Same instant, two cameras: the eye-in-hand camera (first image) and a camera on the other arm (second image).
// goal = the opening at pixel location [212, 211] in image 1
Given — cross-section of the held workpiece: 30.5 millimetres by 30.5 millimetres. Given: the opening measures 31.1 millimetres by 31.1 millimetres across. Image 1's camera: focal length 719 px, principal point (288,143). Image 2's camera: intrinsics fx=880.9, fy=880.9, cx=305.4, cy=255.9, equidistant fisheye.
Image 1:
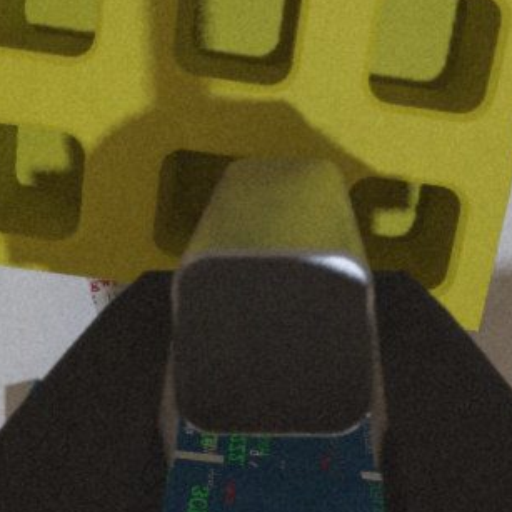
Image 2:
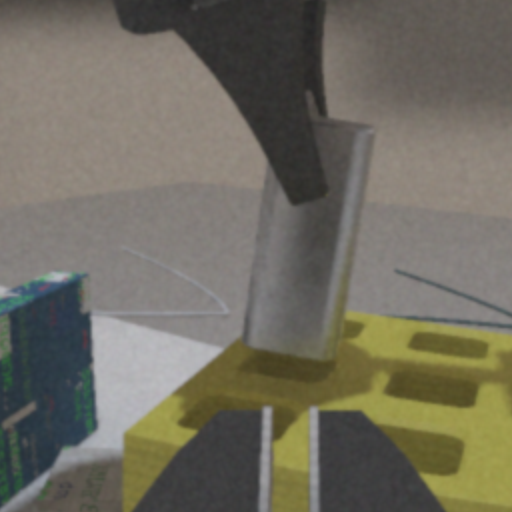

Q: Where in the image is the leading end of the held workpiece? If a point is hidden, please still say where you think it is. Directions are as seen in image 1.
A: (282,217)

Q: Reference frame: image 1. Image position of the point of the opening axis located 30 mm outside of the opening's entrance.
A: (198,254)

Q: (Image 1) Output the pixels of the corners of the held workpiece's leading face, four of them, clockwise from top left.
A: (225,161), (340,161), (339,272), (226,271)

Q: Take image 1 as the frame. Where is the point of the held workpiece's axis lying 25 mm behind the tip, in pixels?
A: (280,248)

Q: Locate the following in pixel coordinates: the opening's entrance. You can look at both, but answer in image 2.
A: (287,361)

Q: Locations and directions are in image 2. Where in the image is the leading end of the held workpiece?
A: (292,342)

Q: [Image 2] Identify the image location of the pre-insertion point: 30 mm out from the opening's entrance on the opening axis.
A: (294,278)

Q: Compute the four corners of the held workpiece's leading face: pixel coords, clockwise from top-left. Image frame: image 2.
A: (256,322), (339,337), (331,364), (240,347)

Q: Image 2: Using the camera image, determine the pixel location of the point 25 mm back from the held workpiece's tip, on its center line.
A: (303,268)

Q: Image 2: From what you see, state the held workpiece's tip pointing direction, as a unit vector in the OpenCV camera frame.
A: [-0.15, 0.96, 0.22]

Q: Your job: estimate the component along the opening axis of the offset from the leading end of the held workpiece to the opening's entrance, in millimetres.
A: 13.6 mm

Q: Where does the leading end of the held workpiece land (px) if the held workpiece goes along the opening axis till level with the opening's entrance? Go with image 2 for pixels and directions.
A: (289,380)

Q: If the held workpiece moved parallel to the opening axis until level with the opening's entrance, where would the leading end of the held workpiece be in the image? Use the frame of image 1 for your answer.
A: (283,200)

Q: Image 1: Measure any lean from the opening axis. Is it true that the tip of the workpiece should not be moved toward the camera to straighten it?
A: No

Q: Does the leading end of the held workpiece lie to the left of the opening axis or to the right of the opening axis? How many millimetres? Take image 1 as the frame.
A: right, 18.3 mm

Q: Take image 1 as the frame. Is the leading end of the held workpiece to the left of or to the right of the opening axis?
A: right

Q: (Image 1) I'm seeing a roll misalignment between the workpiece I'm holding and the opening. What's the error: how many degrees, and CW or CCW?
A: 8° CCW

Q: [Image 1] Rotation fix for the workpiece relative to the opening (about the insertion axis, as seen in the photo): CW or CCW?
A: CW

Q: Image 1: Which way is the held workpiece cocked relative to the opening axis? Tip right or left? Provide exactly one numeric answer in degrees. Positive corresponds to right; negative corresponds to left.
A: 1

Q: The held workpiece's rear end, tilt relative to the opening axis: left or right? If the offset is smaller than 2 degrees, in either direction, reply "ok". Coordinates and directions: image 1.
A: ok

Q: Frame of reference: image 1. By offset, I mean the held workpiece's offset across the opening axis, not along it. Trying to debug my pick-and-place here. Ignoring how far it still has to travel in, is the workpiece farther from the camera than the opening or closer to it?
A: Closer

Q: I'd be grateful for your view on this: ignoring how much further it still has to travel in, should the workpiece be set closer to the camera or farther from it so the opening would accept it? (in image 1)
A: farther
